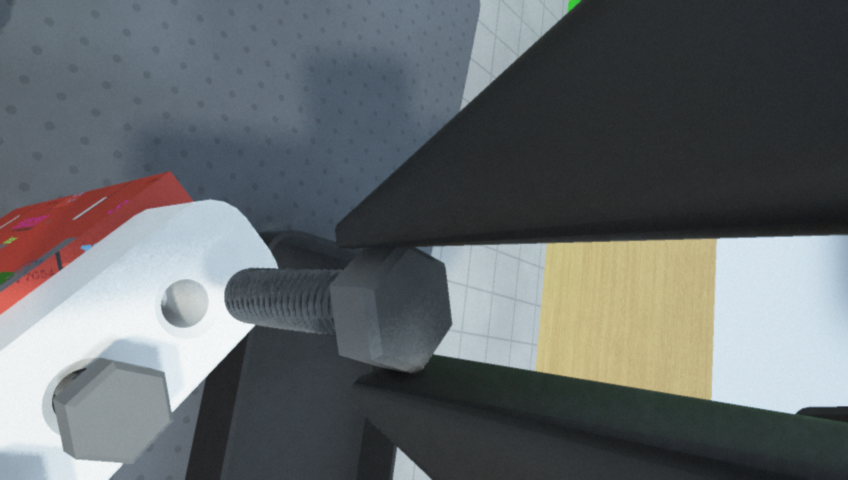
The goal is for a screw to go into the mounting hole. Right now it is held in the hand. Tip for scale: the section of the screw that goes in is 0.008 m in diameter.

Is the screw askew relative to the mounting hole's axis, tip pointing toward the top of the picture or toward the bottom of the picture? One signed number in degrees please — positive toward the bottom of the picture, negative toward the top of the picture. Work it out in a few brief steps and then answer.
Tip at (248,295)
30 mm back along its center line: (400,307)
If it were straight, that would be at (402,305)
The difference has a component of 2.0 px toward the bottom of the picture
At about 9.51 px/mm, that's 2.0 / 9.51 = 0.2 mm
Its back end leans asin(0.2 / 30) = 0° that way
Final answer: 0

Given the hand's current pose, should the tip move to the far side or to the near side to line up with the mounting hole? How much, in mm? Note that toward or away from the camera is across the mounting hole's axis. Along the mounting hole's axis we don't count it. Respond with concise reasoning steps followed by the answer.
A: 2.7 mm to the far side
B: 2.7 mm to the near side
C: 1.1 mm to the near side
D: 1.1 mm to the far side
Tip at (248,295), mounting hole at (190,304)
Gap along the axis ≈ 22.1 mm
Pushed straight in, it lands at (176,290)
Its miss has a component of 15.5 px to the near side
Scale that way ≈ 5.81 px/mm
Offset = 15.5 / 5.81 = 2.7 mm
Final answer: A
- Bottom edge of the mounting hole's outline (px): (186,328)
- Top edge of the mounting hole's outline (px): (193,279)
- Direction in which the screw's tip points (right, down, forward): [-0.75, 0.02, 0.66]
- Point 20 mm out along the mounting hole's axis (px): (254,310)
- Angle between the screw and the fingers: 0°
